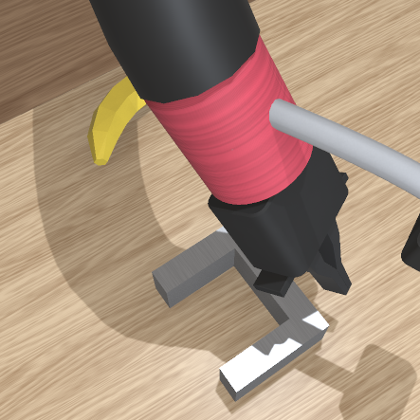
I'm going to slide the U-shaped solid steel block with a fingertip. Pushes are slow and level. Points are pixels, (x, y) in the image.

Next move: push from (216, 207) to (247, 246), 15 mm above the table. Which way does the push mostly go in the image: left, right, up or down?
down

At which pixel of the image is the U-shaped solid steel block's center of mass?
(247, 299)

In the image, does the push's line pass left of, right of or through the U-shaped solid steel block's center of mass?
Right of it

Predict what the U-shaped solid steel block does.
It slides, and turns clockwise by about 10° (seen from above).
